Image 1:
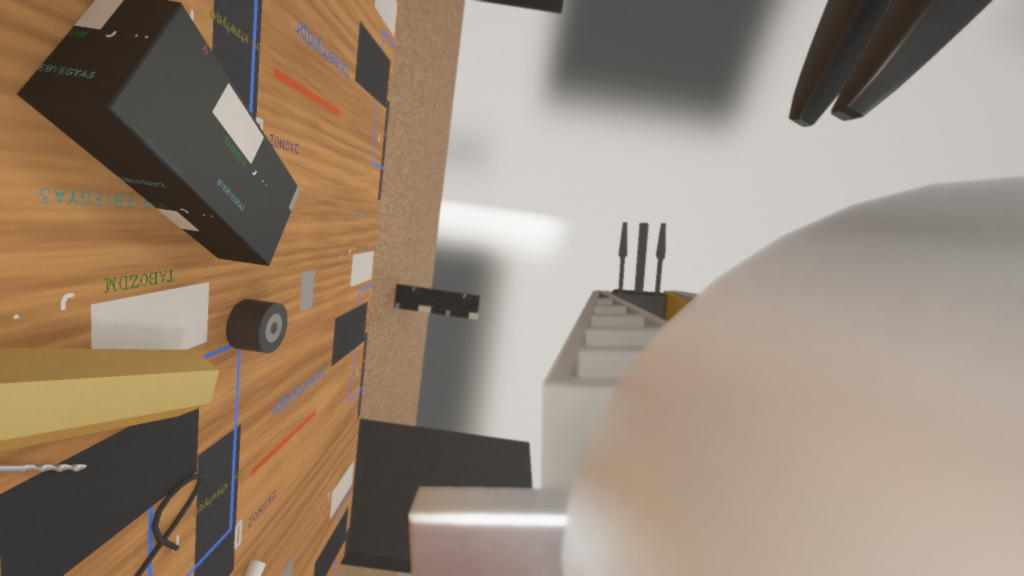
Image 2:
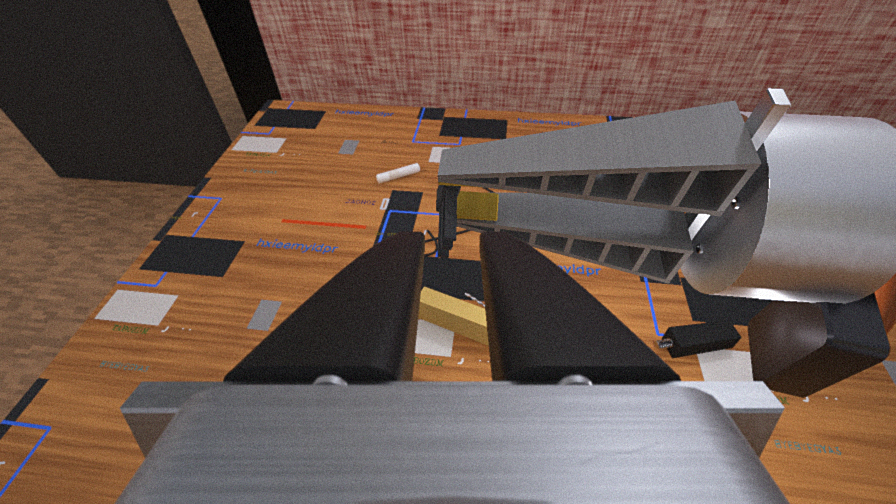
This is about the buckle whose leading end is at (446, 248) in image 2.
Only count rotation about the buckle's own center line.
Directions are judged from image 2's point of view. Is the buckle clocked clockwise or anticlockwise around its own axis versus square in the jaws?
clockwise

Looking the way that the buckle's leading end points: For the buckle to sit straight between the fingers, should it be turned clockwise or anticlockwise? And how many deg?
15.4 deg clockwise

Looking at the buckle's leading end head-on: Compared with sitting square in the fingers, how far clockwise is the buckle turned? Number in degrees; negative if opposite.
15.4
